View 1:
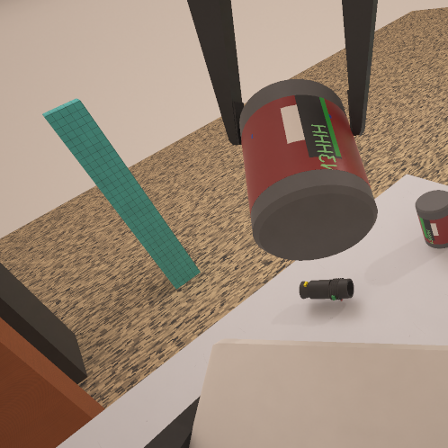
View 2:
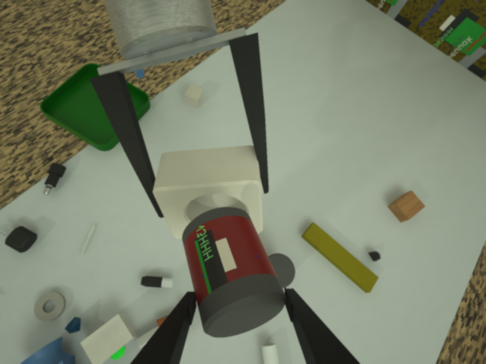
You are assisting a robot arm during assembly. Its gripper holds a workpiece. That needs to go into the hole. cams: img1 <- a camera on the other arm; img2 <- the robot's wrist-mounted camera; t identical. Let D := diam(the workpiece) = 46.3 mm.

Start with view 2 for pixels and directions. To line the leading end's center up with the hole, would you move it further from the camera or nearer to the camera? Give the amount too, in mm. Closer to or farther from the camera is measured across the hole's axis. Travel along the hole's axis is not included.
further, 39.2 mm
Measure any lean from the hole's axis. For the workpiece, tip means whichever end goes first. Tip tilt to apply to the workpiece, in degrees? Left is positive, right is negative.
-17°
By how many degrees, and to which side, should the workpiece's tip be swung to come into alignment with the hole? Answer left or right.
17 degrees, right
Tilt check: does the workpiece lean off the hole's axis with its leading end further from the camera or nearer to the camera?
further
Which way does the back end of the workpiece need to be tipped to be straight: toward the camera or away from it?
The back end needs to be tipped away from the camera.
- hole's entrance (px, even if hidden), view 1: (341, 369)
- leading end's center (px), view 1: (317, 230)
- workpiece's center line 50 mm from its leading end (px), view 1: (296, 134)
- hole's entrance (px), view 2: (216, 215)
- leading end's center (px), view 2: (216, 228)
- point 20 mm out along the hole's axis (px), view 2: (215, 235)
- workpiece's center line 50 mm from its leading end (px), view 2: (241, 301)
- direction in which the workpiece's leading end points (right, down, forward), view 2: [-0.32, -0.68, 0.66]
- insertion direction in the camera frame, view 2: [-0.03, -0.73, 0.68]
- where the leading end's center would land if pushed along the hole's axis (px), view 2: (218, 184)
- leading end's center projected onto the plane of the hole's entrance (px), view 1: (304, 338)
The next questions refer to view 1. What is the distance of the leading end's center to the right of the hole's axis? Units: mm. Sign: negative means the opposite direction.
-14.0
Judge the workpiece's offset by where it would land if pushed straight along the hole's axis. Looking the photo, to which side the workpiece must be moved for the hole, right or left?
Right
